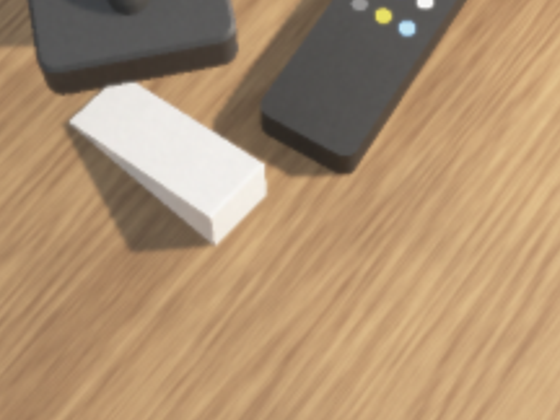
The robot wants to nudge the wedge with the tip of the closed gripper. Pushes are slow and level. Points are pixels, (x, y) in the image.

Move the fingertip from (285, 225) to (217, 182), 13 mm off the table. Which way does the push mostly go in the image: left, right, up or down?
left

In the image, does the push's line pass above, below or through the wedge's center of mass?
Through it

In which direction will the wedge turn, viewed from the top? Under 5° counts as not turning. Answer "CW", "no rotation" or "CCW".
no rotation
